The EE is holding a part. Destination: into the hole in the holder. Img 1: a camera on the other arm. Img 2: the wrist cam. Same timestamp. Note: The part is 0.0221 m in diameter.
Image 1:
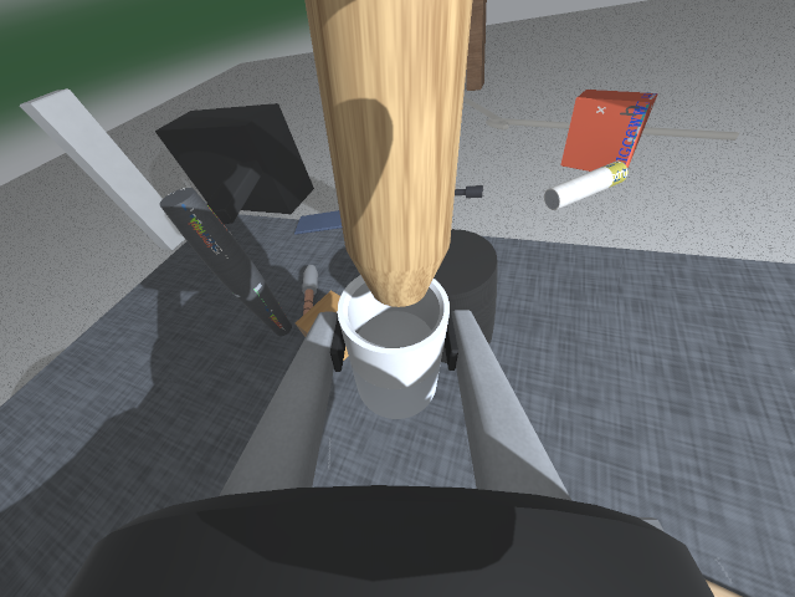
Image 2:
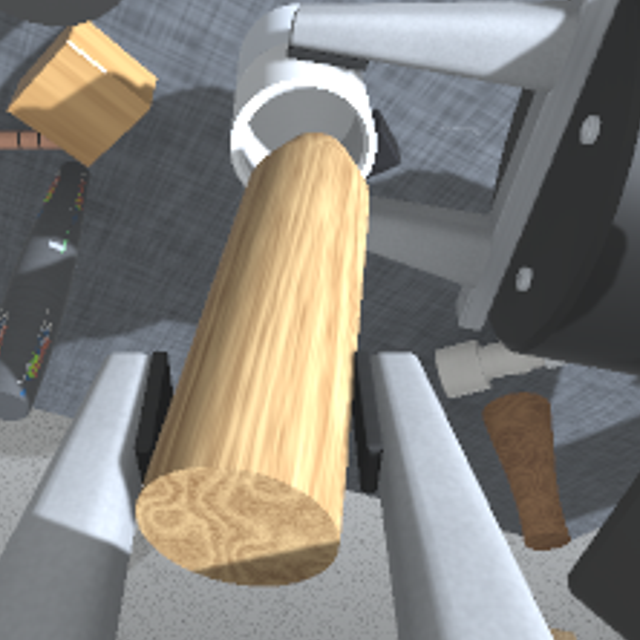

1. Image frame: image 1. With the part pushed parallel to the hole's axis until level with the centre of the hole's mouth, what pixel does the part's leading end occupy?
(399, 309)
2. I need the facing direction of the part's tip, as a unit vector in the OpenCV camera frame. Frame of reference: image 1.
[0.04, 0.76, 0.65]
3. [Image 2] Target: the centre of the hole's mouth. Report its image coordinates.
(303, 149)
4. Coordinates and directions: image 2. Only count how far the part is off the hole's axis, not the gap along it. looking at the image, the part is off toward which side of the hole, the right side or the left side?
the right side
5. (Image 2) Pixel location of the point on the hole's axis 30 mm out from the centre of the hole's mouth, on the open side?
(308, 233)
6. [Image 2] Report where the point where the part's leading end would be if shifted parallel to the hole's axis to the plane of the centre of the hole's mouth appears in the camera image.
(313, 143)
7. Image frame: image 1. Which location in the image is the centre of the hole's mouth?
(393, 304)
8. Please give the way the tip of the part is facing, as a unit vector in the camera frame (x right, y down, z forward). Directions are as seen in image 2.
[0.15, -0.64, 0.75]
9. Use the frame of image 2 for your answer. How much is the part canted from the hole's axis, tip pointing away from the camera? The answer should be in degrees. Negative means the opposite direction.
1.1
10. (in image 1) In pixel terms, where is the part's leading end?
(399, 288)
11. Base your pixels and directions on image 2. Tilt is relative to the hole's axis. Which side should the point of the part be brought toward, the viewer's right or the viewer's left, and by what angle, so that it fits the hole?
The viewer's left, 8.3°
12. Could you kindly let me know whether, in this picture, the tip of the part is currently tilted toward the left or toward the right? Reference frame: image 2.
The tip is tilted toward the right.
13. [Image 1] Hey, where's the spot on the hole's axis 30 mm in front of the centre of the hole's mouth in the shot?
(389, 205)
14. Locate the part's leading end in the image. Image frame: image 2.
(314, 164)
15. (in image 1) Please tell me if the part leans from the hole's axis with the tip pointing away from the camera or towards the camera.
Towards
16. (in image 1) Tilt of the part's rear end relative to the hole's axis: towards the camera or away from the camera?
Away
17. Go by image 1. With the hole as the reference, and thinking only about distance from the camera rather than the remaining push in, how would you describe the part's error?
Closer to the camera than the target
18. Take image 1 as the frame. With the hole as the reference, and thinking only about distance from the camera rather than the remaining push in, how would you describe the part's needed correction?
Further from the camera
